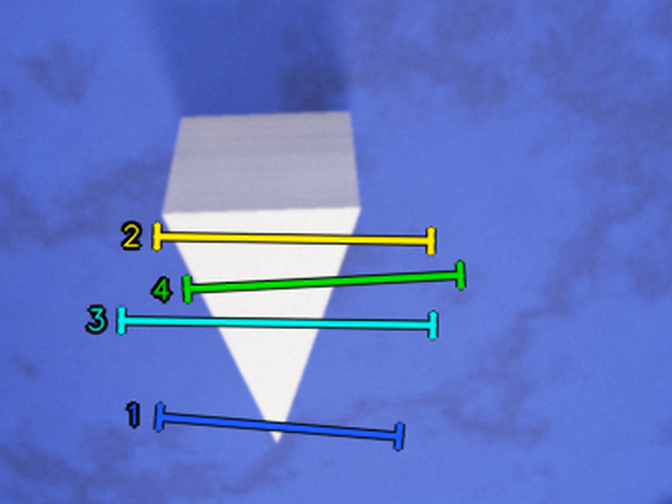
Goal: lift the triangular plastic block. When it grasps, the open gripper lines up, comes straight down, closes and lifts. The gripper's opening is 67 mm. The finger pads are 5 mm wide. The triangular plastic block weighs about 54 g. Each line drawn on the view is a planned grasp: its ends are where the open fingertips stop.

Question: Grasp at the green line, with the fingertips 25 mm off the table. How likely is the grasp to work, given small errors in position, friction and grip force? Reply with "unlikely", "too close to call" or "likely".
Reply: likely
